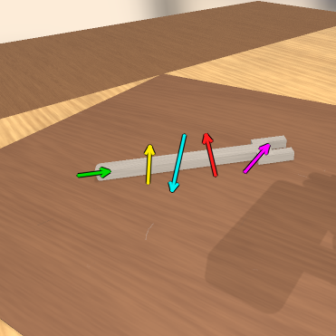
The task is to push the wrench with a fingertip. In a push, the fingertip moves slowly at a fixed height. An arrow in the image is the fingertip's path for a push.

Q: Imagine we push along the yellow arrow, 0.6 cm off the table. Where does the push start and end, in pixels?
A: From [148, 183] to [149, 146]

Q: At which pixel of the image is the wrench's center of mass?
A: [206, 158]

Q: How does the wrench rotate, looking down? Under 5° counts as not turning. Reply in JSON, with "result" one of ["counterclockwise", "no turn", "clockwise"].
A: {"result": "clockwise"}
